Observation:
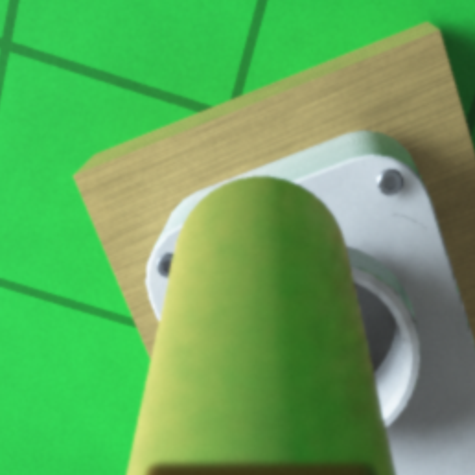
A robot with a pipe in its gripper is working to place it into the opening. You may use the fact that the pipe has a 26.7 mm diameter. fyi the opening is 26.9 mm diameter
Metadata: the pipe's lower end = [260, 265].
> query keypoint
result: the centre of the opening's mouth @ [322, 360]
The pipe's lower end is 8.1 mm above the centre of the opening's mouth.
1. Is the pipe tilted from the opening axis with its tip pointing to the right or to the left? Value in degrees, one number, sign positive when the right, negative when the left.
-2

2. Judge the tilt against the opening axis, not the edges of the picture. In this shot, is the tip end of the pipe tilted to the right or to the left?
It's tilted to the left.

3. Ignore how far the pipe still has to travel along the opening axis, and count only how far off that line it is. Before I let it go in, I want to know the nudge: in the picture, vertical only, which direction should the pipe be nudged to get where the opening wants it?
Down

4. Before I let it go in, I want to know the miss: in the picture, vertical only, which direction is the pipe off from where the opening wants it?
Up

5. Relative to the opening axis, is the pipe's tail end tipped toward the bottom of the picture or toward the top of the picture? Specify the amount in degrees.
down, 3°

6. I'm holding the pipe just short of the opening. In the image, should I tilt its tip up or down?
Down
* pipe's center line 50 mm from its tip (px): [261, 382]
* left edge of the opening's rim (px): [241, 359]
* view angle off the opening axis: 16°
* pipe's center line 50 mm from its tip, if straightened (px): [246, 358]
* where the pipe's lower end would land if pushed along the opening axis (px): [262, 254]
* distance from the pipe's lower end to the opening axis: 19.8 mm
